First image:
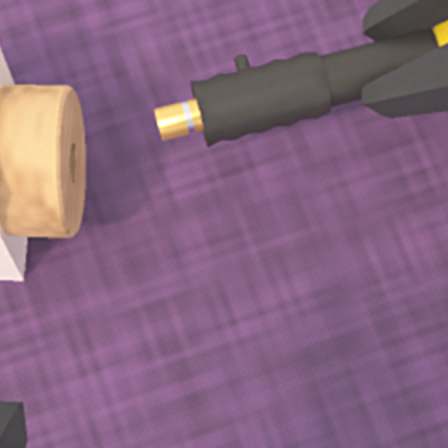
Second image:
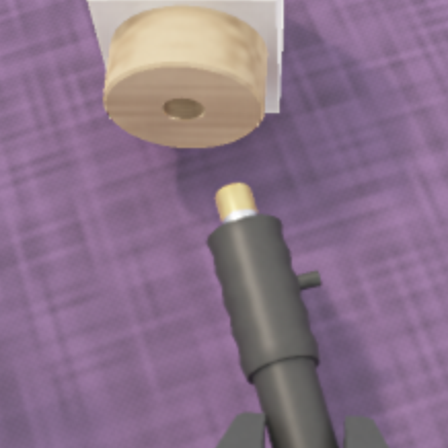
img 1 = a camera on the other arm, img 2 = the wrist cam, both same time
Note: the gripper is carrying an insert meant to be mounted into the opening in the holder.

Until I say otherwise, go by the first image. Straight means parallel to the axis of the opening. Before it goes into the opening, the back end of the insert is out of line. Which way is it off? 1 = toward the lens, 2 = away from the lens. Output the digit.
2

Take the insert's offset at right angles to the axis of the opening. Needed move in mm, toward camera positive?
3.9 mm

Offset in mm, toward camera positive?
-3.9 mm

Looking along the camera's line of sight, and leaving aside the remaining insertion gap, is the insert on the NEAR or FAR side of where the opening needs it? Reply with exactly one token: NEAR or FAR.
FAR

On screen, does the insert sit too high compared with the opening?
Yes

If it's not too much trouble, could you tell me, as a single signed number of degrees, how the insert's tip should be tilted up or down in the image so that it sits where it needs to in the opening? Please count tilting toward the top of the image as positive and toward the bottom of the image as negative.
+16°
